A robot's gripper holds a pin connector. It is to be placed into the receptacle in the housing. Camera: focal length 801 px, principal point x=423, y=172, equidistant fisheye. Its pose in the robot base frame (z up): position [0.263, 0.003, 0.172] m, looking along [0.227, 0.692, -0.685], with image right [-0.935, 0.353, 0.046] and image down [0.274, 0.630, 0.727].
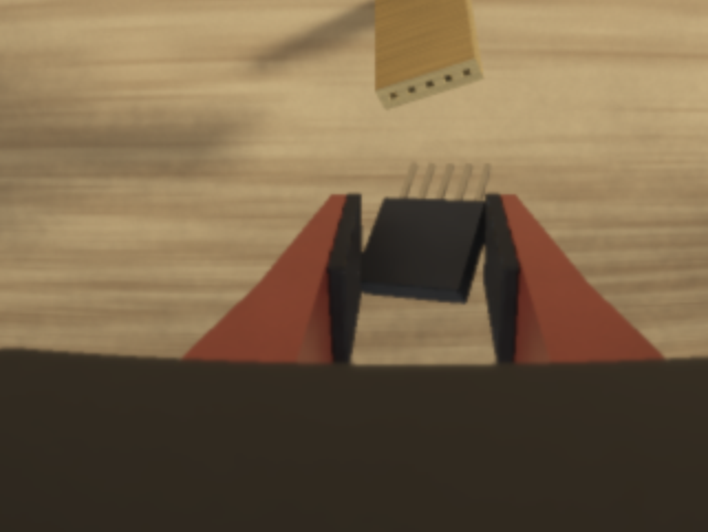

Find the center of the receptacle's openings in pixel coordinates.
x=429, y=84

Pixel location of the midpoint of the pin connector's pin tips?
x=451, y=164

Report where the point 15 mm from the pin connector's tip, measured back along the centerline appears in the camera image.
x=427, y=236

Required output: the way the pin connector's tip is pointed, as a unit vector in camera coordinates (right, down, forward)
[0.28, -0.79, 0.55]

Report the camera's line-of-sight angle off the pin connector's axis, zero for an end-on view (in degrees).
55.8

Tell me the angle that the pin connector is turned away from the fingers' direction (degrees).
40.8

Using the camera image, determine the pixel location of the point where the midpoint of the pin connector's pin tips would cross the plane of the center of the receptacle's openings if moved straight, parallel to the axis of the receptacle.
x=446, y=115

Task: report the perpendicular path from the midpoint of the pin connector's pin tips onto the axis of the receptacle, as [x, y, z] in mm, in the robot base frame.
[0.3, -8.2, 0.0]

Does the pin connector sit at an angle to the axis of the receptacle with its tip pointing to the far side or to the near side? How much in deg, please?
7.2° to the near side

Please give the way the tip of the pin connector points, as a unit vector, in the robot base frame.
[-0.35, -0.02, -0.93]

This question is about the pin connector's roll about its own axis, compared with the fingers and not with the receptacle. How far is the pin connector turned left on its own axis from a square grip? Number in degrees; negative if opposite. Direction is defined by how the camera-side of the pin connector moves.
20.3

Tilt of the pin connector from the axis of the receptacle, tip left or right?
right

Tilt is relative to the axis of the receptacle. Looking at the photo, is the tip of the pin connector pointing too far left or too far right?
It's pointing too far right.

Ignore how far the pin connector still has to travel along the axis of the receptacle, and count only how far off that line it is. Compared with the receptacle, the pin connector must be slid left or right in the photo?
Left

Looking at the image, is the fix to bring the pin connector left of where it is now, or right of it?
The fix is to bring it left.

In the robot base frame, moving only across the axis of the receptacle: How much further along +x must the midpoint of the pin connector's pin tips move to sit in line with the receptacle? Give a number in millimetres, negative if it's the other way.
0.3

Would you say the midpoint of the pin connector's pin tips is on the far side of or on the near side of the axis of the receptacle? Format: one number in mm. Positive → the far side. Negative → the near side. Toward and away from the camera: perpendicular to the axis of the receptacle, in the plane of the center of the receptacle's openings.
7.8

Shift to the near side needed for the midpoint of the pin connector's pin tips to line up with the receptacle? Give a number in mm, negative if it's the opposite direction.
7.8
